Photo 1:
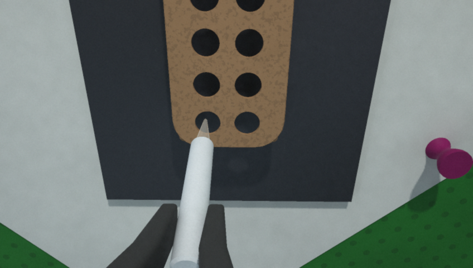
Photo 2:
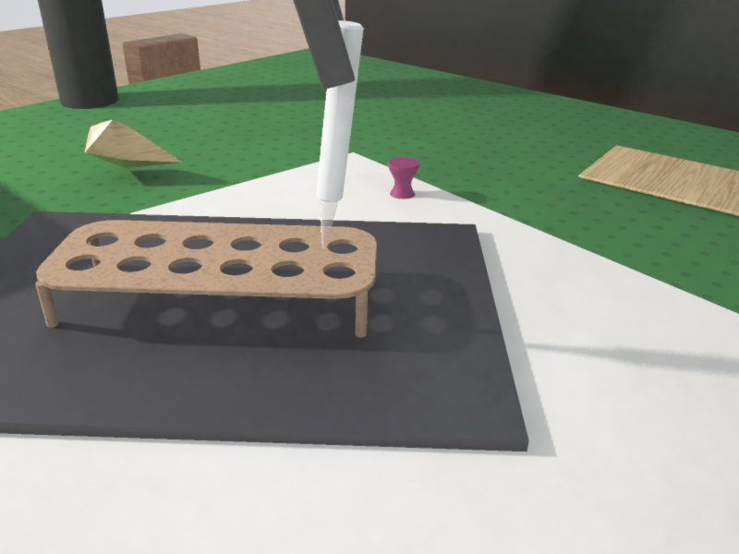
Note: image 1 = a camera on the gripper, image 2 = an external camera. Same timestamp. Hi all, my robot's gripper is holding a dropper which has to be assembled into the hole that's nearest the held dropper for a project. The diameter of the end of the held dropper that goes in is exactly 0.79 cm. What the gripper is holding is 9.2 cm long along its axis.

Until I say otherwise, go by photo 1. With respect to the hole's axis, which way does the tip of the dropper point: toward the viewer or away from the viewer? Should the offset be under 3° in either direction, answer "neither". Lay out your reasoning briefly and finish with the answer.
Tip at (205,120)
50 mm back along its center line: (197,181)
If it were straight, that would be at (195,170)
The difference has a component of 11.3 px away from the viewer
At about 2.05 px/mm, that's 11.3 / 2.05 = 5.5 mm
Its rear end leans asin(5.5 / 50) = 6° that way, so its tip points toward the viewer
Answer: Toward
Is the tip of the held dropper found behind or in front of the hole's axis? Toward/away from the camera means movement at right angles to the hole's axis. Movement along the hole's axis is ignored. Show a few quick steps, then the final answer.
Photo 1: tip at (205,120), hole at (207,123)
Photo 2: tip at (323,248), hole at (339,270)
Let g be the gap along the axis, d the offset away from photo 1's camera, and s the offset to the right in photo 1
s ≈ -1.4 mm
In photo 1 it looks -1.4 mm out along the axis: 0.42 g + 0.91 d + 0.01 s = -1.4
In photo 2 it looks 9.5 mm out along the axis: 0.87 g - 0.13 d + 0.48 s = 9.5
Solving: g = 10.7 mm, d = -6.5 mm
Answer: In front
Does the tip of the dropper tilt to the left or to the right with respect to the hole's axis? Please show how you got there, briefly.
Tip at (205,120)
50 mm back along its center line: (197,181)
If it were straight, that would be at (195,170)
The difference has a component of 4.0 px to the right
At about 2.45 px/mm, that's 4.0 / 2.45 = 1.6 mm
Its rear end leans asin(1.6 / 50) = 2° that way, so its tip points to the left
Answer: Left
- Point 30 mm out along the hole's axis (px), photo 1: (203,148)
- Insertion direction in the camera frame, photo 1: [0.01, -0.45, 0.89]
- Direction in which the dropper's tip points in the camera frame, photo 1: [0.00, -0.55, 0.84]
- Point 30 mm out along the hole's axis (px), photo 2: (339,207)
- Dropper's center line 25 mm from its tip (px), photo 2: (329,194)
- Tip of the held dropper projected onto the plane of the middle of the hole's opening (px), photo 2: (324,269)
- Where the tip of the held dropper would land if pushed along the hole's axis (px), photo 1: (207,112)
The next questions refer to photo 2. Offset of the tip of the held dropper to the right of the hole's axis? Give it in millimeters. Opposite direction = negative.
-6.7
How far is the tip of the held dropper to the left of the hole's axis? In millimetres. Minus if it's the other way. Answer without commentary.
6.7
